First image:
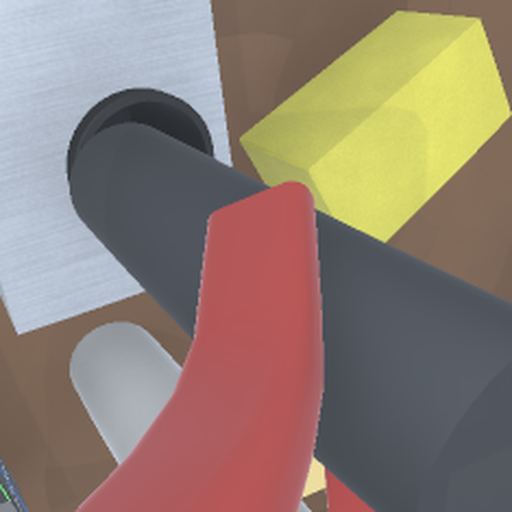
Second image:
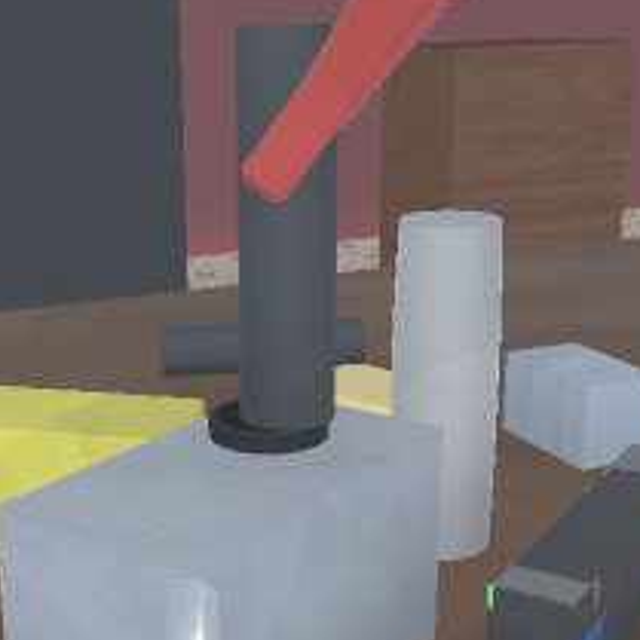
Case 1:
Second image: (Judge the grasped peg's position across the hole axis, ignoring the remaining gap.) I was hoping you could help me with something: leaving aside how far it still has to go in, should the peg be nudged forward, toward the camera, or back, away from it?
back

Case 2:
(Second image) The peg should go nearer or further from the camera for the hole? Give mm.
Further, 1.3 mm.

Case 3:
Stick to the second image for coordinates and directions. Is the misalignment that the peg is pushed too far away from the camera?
No

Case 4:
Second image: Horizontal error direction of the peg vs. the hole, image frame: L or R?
R
